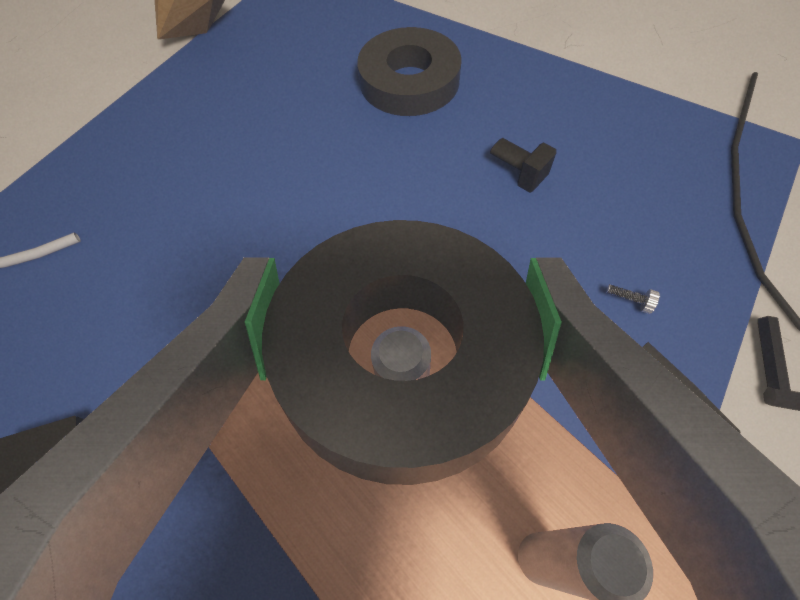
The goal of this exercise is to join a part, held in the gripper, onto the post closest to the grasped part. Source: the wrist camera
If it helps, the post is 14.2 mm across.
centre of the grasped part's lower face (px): (402, 354)
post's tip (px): (400, 350)
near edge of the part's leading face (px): (412, 484)
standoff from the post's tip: 3.7 mm
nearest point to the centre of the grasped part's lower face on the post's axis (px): (400, 344)
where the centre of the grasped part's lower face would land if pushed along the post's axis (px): (402, 360)
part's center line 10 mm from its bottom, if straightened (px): (401, 336)
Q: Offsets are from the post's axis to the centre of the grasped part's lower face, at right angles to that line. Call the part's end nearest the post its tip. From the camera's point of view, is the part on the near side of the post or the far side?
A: The near side.
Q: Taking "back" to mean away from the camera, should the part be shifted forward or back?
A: back
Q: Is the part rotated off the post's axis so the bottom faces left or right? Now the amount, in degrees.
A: left, 2°
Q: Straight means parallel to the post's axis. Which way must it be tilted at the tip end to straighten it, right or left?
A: right
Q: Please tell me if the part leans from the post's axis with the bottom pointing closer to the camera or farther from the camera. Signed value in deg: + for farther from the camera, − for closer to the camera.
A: -5
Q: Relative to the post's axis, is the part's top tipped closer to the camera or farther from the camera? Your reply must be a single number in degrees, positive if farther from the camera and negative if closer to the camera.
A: 5
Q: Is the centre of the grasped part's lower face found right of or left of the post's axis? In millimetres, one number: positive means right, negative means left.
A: 0.3
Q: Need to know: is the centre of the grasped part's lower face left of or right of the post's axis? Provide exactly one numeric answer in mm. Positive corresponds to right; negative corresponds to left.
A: 0.3
